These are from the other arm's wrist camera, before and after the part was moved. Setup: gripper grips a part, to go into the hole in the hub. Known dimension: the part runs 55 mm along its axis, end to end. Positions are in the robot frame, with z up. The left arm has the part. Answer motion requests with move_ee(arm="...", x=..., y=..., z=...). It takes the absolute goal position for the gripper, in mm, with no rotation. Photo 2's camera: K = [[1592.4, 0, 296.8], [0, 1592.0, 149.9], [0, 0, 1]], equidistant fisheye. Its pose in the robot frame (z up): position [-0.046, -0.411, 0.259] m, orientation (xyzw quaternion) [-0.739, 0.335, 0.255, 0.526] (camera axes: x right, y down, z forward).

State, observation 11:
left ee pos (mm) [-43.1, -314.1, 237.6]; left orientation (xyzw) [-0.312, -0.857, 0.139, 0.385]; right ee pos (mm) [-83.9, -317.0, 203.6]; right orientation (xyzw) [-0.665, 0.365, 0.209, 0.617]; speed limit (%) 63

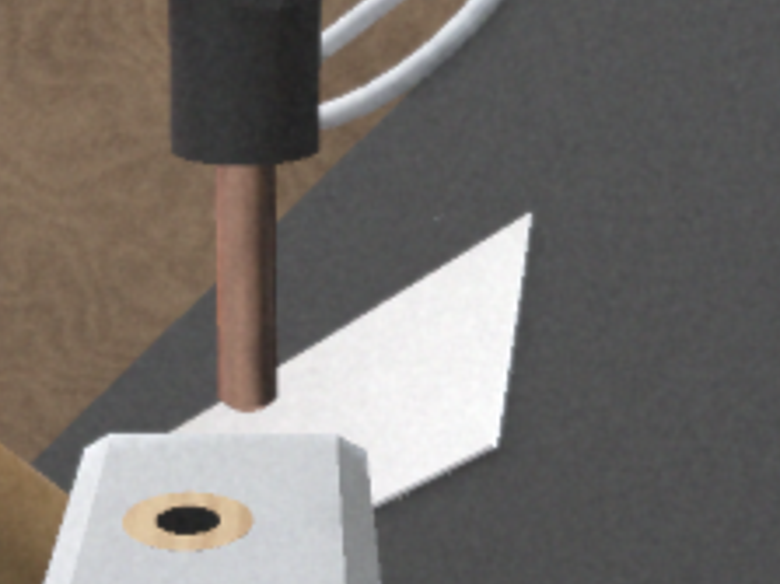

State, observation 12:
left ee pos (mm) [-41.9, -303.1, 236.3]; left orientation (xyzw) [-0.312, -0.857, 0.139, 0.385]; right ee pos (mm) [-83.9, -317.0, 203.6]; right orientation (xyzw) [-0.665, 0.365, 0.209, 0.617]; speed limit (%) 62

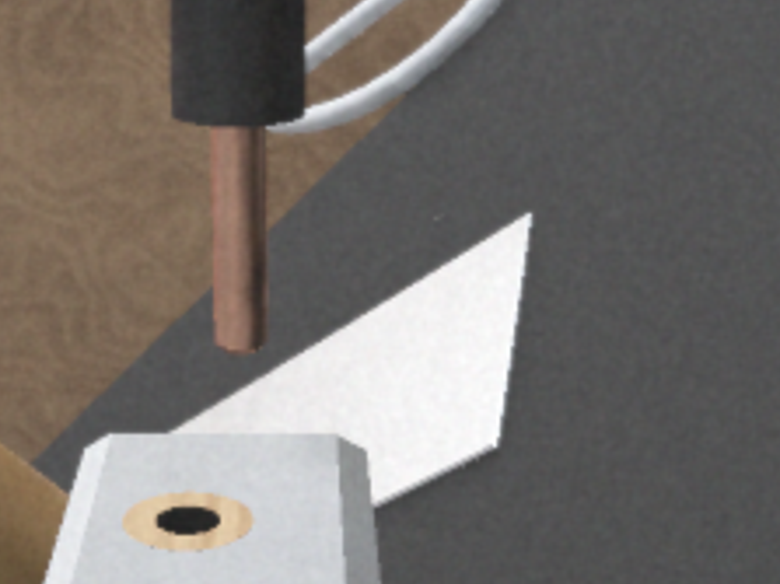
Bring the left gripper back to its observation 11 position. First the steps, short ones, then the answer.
Now at [-41.9, -303.1, 236.3]
Move by [-1.2, -11.0, 1.3]
x: -41.9 - 1.2 = -43.1
y: -303.1 - 11.0 = -314.1
z: 236.3 + 1.3 = 237.6
Final answer: move_ee(arm="left", x=-43.1, y=-314.1, z=237.6)
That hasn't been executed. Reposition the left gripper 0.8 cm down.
move_ee(arm="left", x=-41.9, y=-303.1, z=228.3)
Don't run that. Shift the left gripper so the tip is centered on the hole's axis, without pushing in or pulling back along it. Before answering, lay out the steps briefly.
Now at [-41.9, -303.1, 236.3]
Move by [-4.5, -15.2, 5.0]
x: -41.9 - 4.5 = -46.4
y: -303.1 - 15.2 = -318.3
z: 236.3 + 5.0 = 241.3
Final answer: move_ee(arm="left", x=-46.4, y=-318.3, z=241.3)
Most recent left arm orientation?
[-0.312, -0.857, 0.139, 0.385]
